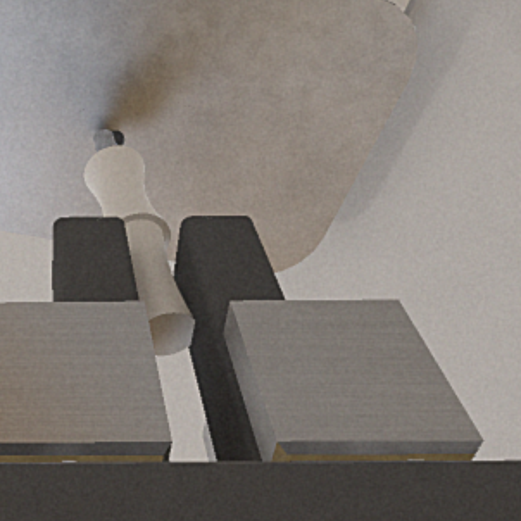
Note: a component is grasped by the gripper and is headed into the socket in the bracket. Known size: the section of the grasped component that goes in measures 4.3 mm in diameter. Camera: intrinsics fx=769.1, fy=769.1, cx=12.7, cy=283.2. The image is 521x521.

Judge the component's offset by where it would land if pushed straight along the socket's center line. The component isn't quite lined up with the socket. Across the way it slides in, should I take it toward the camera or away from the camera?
away
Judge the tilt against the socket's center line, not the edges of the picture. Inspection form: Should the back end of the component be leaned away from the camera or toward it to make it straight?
The back end should be leaned 6° toward the camera.
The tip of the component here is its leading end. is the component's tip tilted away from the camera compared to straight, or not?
no
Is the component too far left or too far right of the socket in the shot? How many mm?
Left, 2.0 mm
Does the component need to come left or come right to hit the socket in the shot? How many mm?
Right, 2.0 mm
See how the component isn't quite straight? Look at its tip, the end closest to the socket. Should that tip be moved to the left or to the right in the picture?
Right
